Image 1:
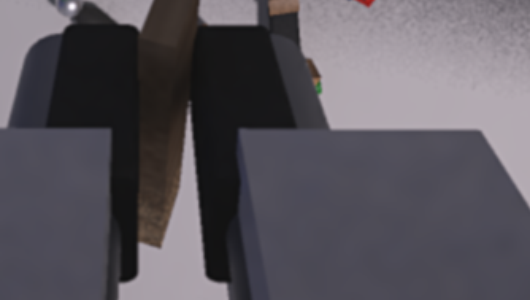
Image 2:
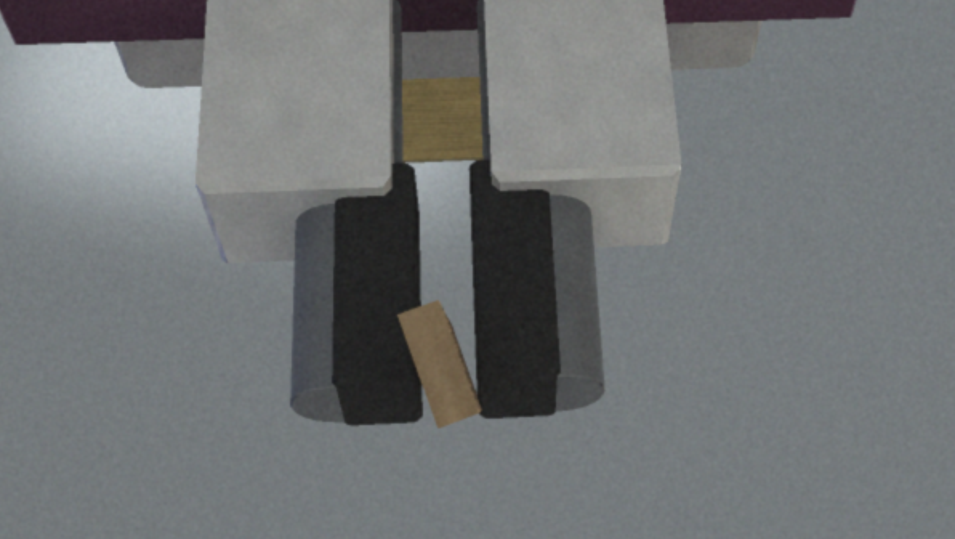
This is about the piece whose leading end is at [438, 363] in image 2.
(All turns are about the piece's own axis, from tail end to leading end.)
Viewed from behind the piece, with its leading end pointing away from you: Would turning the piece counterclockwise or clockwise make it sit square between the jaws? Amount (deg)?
18° counterclockwise
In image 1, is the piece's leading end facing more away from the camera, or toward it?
away
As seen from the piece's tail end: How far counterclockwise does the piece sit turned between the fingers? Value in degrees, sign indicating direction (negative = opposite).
-18
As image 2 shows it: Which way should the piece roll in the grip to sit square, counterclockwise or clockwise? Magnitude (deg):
18° clockwise
